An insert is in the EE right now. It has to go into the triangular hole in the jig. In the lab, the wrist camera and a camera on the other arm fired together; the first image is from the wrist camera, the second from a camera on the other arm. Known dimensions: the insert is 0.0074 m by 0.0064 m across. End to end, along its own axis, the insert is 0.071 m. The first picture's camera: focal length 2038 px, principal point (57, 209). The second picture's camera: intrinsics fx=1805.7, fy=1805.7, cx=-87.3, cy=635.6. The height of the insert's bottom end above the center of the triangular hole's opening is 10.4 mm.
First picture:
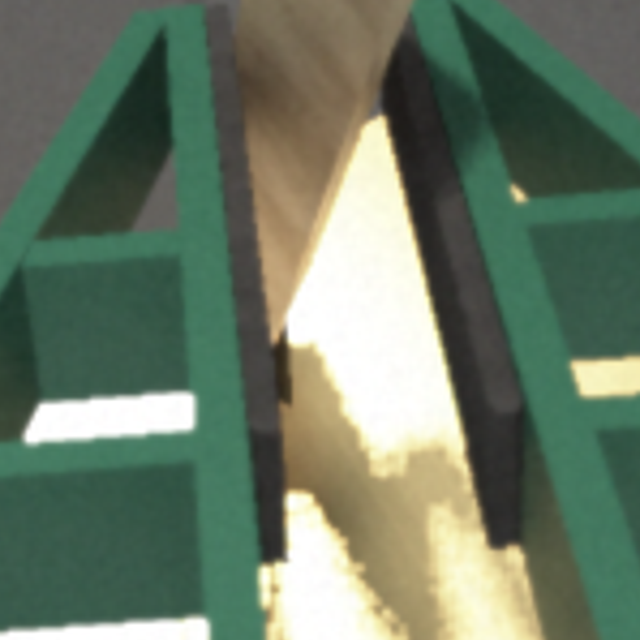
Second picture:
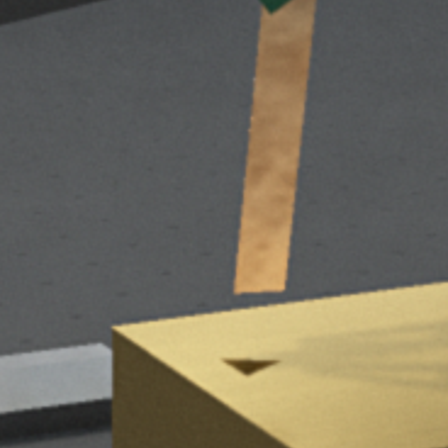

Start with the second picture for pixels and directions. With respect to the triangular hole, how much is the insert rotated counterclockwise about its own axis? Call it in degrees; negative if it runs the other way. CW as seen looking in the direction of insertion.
-27
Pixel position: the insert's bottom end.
(251, 288)
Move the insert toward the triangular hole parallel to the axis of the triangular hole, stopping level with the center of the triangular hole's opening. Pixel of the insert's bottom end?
(248, 364)
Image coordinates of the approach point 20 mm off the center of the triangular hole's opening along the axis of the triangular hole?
(255, 214)
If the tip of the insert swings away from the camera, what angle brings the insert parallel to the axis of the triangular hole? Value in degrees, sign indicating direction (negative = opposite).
3
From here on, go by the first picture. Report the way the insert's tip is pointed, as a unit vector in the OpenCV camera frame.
[0.03, 0.27, 0.96]
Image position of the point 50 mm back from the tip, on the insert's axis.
(339, 23)
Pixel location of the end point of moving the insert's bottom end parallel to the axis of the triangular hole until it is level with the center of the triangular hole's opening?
(255, 346)
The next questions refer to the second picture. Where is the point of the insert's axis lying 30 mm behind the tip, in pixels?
(275, 47)
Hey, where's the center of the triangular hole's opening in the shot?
(249, 365)
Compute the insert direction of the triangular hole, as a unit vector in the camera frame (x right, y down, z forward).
[0.05, 0.90, 0.44]
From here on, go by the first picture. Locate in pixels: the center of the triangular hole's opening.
(254, 348)
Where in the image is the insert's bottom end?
(257, 303)
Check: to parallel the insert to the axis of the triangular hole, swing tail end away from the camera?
Yes
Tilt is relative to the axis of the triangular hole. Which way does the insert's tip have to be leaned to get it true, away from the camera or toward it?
Toward
